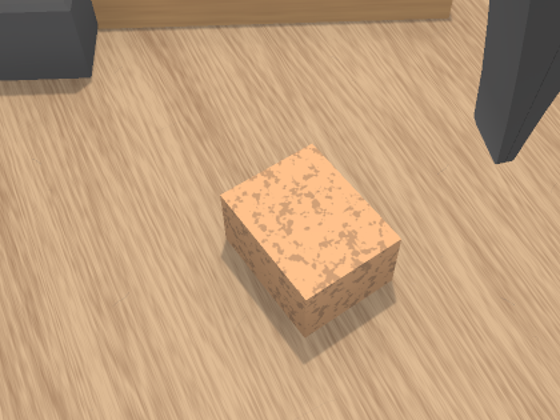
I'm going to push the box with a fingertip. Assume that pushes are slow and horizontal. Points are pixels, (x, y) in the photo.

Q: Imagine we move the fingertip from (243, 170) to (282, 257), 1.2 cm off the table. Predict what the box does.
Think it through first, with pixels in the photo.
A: In the photo, it goes mostly down.
The center of mass is at (308, 238). Projected to the push's height, it's at (308, 245).
The push's line passes left of the center of mass.
Pushing down, left of the center of mass, turns it counterclockwise.
Answer: It slides, and turns counterclockwise by about 25° (seen from above).
